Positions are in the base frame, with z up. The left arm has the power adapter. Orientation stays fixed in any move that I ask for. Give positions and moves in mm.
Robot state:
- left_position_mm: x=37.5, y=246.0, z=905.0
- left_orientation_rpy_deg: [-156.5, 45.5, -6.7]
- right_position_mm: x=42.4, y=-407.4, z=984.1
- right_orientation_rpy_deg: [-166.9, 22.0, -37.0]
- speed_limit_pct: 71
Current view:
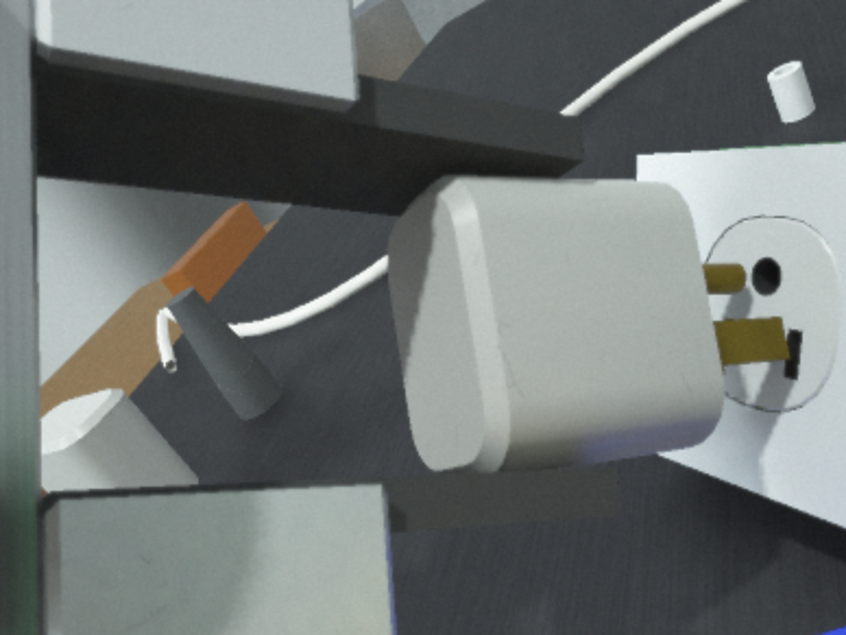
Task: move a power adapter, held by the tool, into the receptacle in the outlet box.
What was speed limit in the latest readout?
71%
